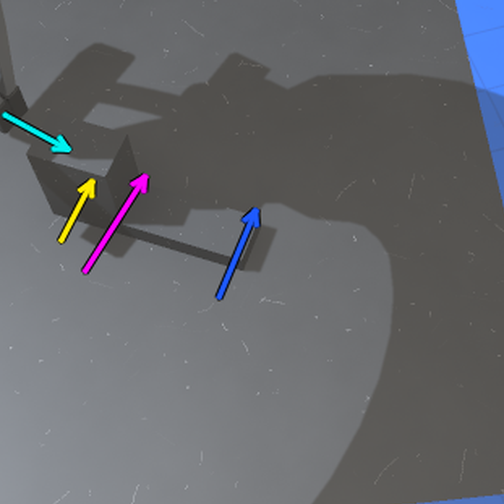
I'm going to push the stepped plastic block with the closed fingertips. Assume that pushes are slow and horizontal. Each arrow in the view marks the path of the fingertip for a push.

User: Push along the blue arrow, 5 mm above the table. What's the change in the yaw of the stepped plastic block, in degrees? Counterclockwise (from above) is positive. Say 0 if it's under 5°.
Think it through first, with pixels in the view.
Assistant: The push goes from (219, 297) to (255, 210).
In the view, it goes mostly up.
The center of mass is at (114, 188). Projected to the push's height, it's at (120, 206).
The push's line passes right of the center of mass.
Pushing up, right of the center of mass, turns it counterclockwise.
Answer: 30
